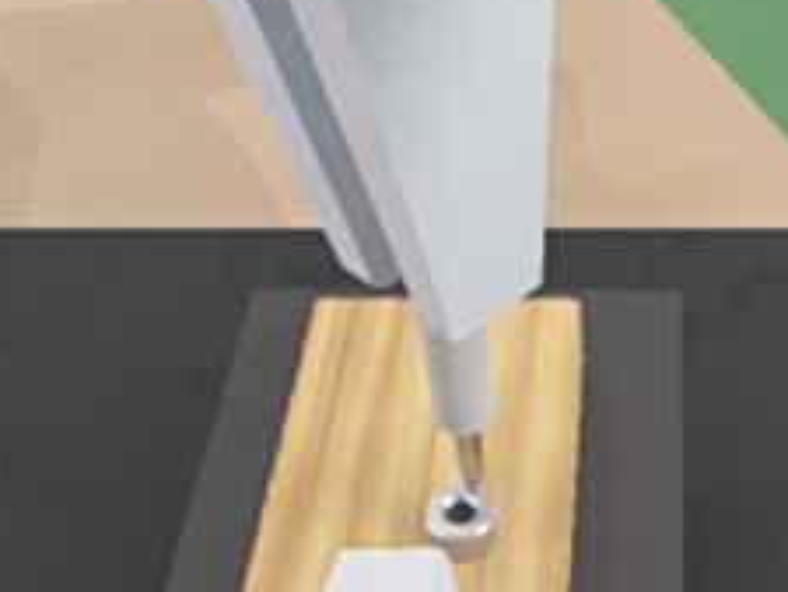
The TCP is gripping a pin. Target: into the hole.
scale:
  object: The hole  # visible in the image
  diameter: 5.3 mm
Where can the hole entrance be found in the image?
(459, 510)
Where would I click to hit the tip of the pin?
(476, 495)
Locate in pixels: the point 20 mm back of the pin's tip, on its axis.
(464, 410)
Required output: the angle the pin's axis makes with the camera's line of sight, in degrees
41
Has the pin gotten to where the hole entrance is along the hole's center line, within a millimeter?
Yes
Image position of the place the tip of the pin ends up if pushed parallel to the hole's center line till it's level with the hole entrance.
(476, 496)
